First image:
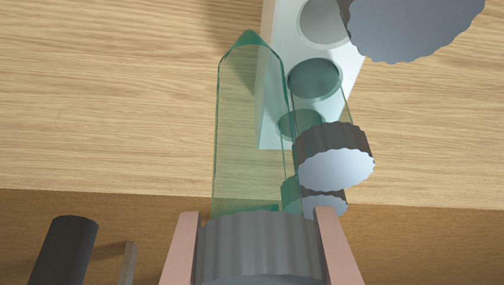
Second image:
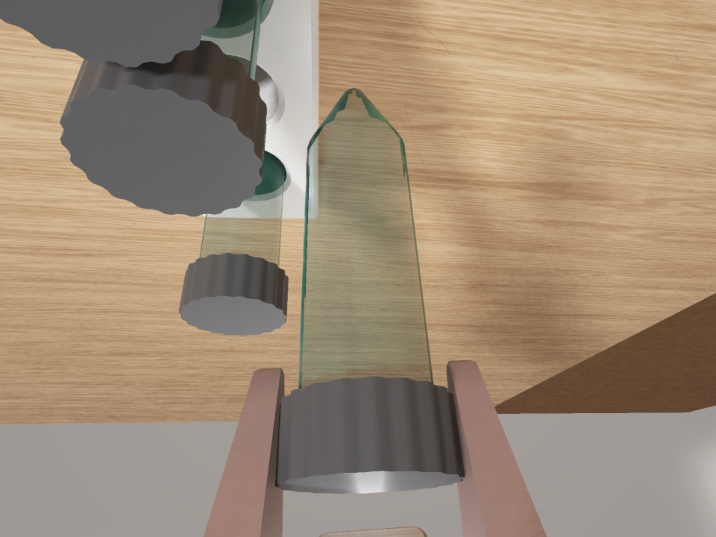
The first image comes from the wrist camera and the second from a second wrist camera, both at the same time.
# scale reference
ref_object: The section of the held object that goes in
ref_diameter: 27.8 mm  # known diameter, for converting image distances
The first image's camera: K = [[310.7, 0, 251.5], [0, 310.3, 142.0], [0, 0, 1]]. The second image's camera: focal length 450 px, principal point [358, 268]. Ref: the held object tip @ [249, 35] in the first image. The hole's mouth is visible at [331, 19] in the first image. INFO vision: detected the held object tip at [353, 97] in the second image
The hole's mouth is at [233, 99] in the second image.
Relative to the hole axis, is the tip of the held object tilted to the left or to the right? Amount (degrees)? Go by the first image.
Right, 1°

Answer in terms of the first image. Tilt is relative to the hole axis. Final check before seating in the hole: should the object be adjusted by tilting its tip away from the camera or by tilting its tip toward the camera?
It should be adjusted by tilting its tip 3° away from the camera.

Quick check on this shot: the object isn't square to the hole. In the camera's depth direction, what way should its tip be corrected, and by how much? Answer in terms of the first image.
Away from the camera, 3°

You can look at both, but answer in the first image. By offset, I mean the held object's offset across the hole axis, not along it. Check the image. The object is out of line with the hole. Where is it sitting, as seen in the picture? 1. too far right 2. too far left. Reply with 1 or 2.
2

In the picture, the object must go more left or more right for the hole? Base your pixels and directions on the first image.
More right
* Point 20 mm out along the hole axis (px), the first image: [340, 44]
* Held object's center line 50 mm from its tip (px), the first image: [252, 117]
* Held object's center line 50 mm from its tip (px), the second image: [359, 226]
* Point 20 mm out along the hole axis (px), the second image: [226, 145]
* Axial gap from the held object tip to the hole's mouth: 5.4 mm
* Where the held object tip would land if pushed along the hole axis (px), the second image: [353, 85]
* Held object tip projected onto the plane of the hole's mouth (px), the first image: [248, 29]
